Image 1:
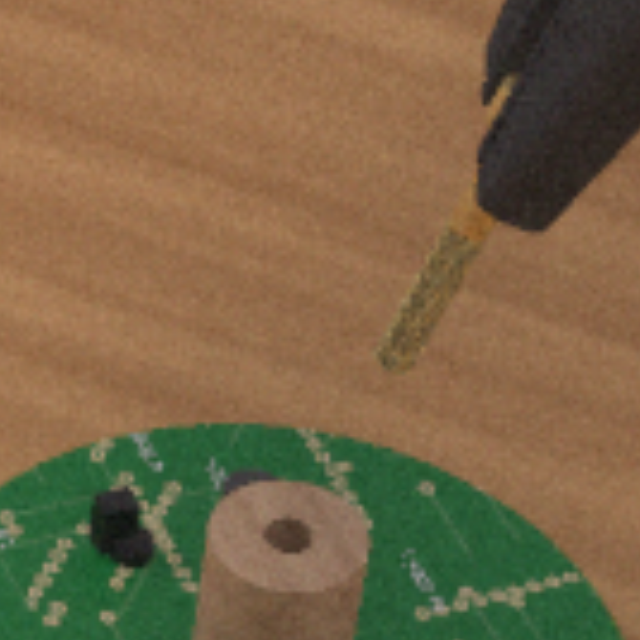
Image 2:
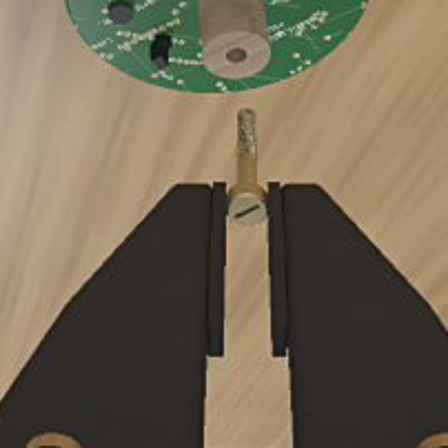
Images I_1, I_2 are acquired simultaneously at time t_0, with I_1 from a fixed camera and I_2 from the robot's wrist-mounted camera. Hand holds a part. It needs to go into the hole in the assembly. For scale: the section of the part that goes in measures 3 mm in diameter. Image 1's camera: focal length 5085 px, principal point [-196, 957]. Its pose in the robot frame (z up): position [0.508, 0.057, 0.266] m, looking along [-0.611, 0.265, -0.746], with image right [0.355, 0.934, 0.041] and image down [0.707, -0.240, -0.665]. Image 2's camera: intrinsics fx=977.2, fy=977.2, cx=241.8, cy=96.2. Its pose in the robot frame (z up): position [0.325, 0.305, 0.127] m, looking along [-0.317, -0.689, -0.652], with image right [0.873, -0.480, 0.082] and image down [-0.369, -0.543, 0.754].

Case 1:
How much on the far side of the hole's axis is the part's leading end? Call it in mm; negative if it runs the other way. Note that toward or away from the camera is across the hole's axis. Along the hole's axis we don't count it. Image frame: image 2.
-5.2

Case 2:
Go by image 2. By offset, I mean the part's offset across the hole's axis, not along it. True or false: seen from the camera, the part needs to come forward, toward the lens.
False

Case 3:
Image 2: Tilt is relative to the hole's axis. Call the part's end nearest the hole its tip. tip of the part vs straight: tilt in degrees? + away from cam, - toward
+18°

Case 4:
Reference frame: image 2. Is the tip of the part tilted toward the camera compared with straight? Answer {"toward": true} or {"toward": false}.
{"toward": false}

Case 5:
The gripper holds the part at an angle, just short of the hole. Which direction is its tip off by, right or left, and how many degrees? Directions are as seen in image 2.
Right, 3 degrees

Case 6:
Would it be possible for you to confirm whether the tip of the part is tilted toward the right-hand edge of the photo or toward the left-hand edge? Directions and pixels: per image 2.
It is tilted toward the right-hand edge.

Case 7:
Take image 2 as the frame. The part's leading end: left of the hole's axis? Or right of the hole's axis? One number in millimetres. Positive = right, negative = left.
+0.5

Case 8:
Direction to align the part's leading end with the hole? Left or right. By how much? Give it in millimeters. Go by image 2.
Left, 0.5 mm
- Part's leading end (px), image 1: [391, 361]
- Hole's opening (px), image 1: [288, 535]
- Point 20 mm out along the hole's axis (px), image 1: [321, 324]
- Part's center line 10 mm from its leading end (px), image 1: [453, 254]
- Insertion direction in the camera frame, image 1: [-0.04, 0.67, 0.75]
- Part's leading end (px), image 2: [246, 115]
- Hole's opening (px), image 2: [236, 55]
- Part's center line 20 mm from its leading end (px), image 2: [246, 193]
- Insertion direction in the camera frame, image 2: [-0.08, -0.75, 0.65]
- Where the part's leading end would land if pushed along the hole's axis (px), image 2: [237, 34]
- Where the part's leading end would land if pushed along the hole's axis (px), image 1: [360, 546]

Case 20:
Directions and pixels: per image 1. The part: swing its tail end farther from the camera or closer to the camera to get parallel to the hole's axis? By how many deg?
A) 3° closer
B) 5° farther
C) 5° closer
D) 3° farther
C
